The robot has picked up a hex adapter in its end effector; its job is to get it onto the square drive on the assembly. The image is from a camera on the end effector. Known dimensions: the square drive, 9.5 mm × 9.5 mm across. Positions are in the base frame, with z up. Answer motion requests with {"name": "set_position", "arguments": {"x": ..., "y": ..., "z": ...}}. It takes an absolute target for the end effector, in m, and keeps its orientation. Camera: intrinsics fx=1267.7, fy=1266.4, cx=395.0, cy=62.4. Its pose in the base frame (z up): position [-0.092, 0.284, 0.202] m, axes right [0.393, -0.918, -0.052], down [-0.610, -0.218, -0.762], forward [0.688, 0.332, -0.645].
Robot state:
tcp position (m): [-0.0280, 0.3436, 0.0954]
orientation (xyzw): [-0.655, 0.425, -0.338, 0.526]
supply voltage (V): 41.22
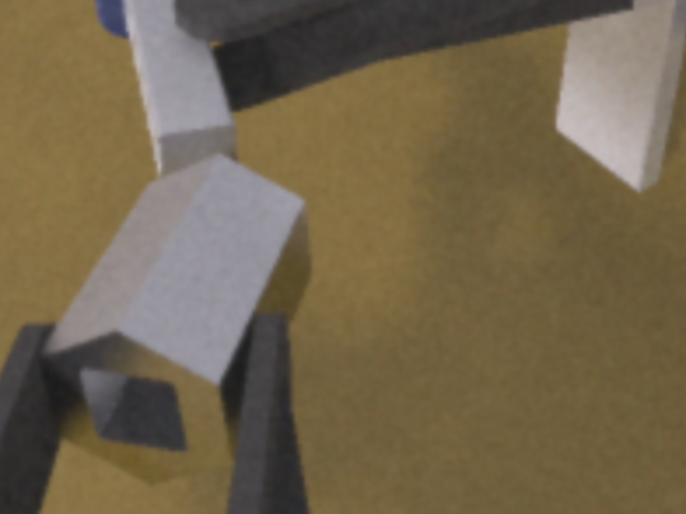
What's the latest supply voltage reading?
41.22 V
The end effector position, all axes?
[-0.0280, 0.3436, 0.0954]
